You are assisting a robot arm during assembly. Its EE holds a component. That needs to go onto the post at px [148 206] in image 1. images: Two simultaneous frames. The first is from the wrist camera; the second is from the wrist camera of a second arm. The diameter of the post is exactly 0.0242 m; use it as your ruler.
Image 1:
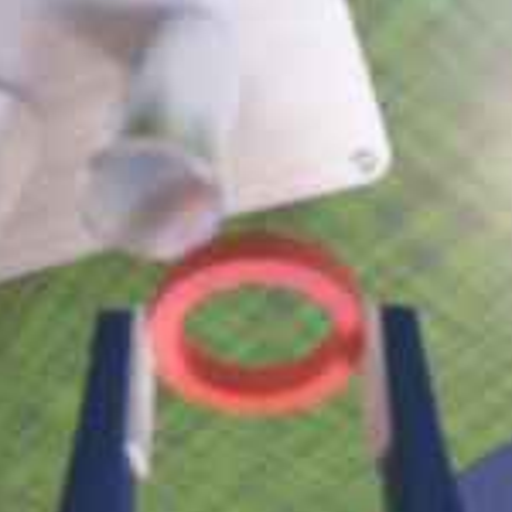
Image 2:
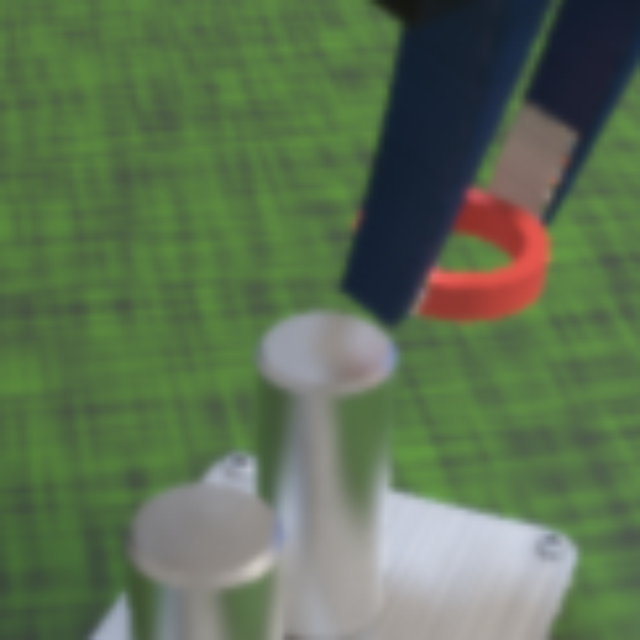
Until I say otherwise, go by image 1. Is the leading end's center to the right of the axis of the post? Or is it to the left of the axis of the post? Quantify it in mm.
19.7 mm right
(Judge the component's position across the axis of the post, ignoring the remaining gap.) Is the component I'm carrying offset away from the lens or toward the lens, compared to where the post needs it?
It's offset away from the lens.
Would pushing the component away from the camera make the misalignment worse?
Yes
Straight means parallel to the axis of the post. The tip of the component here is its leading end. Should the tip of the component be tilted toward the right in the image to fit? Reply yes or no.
yes
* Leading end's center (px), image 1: [256, 312]
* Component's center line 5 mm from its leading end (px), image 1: [256, 334]
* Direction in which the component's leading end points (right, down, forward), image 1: [0.00, -0.75, 0.67]
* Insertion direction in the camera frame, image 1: [0.06, -0.72, 0.69]
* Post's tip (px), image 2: [325, 347]
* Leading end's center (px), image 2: [447, 268]
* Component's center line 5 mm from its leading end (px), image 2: [451, 243]
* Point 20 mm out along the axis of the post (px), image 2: [328, 247]
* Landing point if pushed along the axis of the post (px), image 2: [443, 327]
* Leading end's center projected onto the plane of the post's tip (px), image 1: [259, 265]
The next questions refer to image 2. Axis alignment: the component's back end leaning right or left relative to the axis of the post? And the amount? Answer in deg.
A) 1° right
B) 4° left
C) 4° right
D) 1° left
C
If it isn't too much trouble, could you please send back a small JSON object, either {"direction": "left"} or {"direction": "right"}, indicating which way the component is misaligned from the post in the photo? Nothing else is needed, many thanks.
{"direction": "right"}
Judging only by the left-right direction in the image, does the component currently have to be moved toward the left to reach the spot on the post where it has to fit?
Yes
